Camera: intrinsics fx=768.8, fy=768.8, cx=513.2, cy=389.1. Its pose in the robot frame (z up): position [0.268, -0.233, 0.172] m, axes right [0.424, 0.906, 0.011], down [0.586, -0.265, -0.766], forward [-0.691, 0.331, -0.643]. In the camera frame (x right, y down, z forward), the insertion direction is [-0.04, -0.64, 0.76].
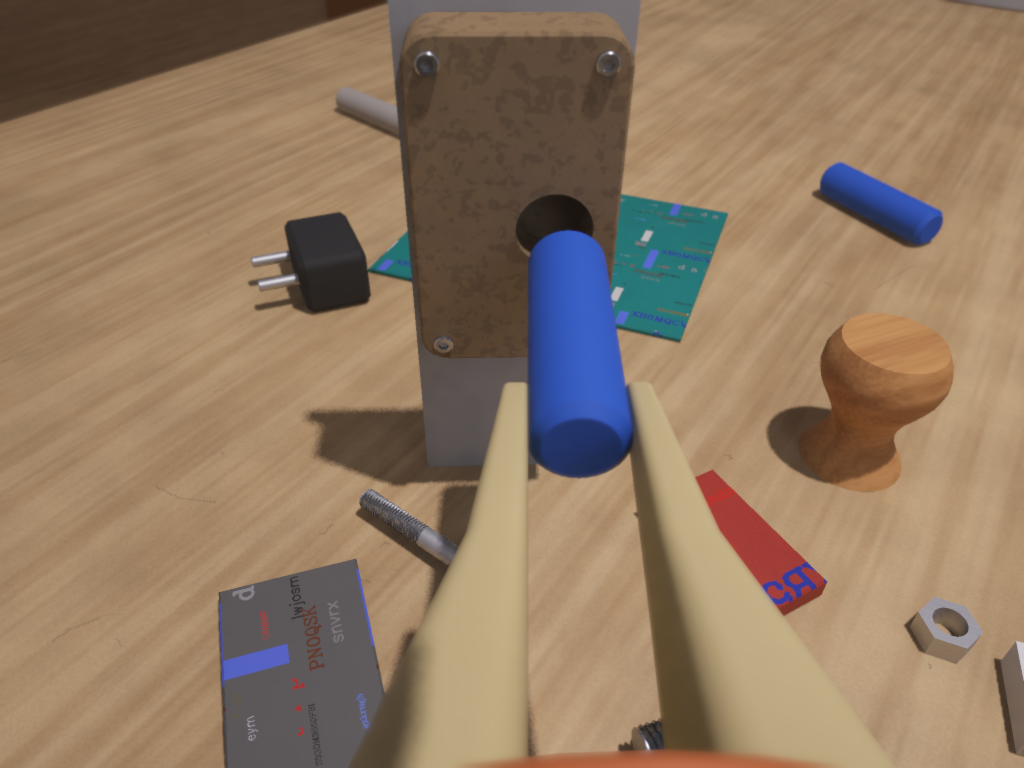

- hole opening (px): [554, 230]
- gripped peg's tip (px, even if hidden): [566, 261]
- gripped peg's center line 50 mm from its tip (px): [577, 407]
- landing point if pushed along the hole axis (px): [563, 246]
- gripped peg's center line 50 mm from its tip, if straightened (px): [594, 412]

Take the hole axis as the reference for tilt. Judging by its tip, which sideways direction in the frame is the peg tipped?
Right

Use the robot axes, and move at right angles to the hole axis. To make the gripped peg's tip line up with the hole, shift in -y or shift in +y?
-y

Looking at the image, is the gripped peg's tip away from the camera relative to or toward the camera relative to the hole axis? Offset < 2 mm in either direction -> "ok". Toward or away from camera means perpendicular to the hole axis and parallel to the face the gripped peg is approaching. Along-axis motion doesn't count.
away

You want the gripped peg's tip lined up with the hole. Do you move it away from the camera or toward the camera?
toward

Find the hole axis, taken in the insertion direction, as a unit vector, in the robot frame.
[-0.92, 0.39, 0.00]

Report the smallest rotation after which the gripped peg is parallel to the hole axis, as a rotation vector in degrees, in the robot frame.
[1, 1, 3]

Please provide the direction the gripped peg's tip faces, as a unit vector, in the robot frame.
[-0.90, 0.44, -0.02]
